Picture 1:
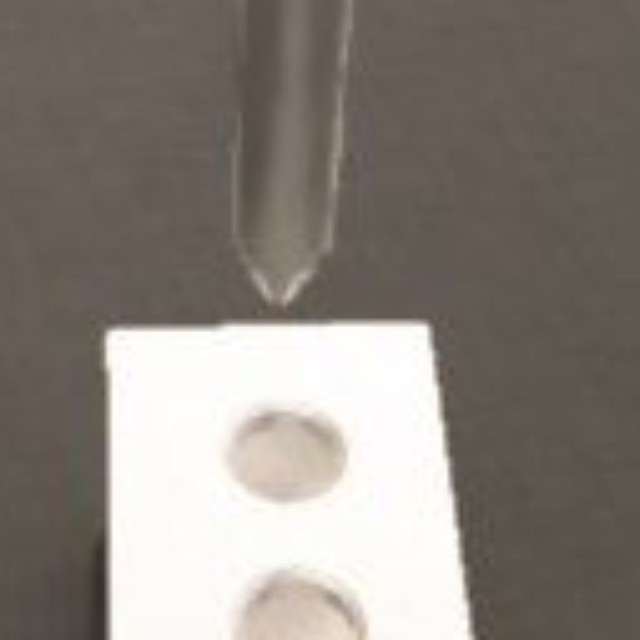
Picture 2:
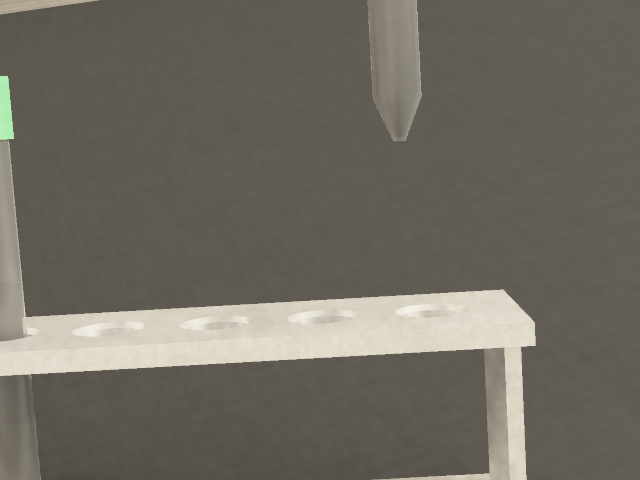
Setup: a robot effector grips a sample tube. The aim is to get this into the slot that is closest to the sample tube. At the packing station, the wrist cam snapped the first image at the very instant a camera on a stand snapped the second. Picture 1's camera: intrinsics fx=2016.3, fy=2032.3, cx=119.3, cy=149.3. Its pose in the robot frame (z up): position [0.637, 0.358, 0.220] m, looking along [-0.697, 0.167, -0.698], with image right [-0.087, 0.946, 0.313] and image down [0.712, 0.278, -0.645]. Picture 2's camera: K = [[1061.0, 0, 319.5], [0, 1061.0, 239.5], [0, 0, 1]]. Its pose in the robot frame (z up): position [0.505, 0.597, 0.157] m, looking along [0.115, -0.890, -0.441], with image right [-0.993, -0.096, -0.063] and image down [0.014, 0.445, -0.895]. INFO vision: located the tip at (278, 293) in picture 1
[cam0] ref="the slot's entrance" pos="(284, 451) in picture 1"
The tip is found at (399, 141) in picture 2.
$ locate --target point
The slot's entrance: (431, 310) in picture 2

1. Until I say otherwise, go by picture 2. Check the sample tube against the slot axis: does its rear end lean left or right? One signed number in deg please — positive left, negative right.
0.0
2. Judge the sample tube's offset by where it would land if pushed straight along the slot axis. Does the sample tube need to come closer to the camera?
Yes.
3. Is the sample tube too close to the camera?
No.
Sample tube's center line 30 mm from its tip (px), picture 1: (290, 66)
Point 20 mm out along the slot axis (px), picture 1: (291, 337)
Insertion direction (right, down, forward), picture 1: [0.03, 0.68, 0.74]
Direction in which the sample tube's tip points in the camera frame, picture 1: [0.03, 0.68, 0.74]
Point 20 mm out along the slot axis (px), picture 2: (426, 206)
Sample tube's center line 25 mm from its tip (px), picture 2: (392, 8)
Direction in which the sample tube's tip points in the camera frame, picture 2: [0.06, 0.99, 0.11]
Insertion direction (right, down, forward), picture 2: [0.06, 0.99, 0.11]
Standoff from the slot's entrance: 33 mm
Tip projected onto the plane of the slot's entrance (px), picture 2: (408, 309)
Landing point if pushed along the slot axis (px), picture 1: (268, 486)
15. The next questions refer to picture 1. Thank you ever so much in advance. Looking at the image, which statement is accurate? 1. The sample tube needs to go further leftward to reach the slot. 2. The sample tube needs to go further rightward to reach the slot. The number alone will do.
2
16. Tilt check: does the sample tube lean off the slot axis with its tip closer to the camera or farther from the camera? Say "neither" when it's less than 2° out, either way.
neither
